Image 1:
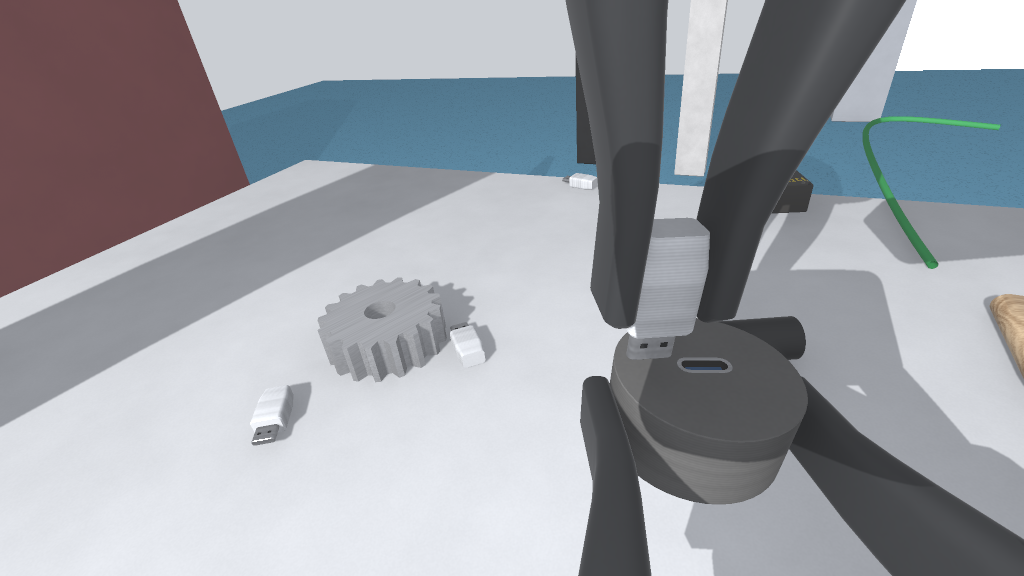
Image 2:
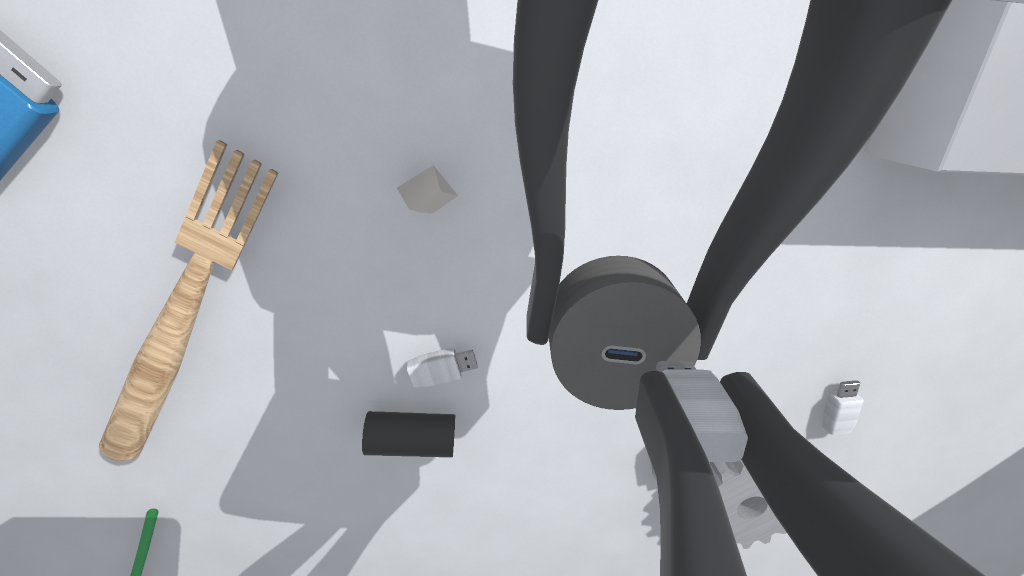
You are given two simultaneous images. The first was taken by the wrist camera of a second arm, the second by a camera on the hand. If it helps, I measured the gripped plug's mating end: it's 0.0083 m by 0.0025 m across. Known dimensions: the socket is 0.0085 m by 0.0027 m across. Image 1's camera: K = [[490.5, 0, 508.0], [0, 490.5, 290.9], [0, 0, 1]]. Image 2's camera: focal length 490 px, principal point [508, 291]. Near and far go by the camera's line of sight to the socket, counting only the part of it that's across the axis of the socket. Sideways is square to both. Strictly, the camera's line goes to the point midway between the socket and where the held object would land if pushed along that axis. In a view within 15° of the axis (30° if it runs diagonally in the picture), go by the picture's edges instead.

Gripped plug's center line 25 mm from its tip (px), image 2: [716, 445]
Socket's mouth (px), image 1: [704, 365]
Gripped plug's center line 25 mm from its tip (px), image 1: [673, 230]
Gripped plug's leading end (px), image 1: [648, 355]
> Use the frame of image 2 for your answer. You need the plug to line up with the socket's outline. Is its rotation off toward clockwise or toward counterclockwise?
It's off toward counterclockwise.
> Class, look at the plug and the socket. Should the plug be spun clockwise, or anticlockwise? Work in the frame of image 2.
clockwise
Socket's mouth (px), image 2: [623, 355]
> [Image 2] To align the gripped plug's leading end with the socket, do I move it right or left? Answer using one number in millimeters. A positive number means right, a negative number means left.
-9.1
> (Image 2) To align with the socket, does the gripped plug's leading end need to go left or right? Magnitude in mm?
Left, 9.1 mm
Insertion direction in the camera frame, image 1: [0.00, 0.84, 0.54]
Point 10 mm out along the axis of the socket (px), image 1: [716, 321]
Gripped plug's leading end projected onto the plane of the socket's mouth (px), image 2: [671, 359]
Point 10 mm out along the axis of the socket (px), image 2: [633, 381]
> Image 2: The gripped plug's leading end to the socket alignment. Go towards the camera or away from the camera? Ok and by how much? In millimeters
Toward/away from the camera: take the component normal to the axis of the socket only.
Towards, 5.8 mm
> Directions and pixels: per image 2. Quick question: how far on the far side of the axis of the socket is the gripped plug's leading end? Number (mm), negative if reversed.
5.8
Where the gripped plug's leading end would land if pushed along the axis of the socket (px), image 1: [646, 365]
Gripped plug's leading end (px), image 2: [674, 365]
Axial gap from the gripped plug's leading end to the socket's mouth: 2.5 mm
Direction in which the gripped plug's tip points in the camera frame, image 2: [0.01, -0.42, 0.91]
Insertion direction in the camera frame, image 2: [0.01, -0.42, 0.91]
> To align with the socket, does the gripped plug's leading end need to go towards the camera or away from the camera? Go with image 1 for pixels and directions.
Away
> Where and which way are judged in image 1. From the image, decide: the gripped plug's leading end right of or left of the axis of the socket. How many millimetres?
Left, 9.8 mm
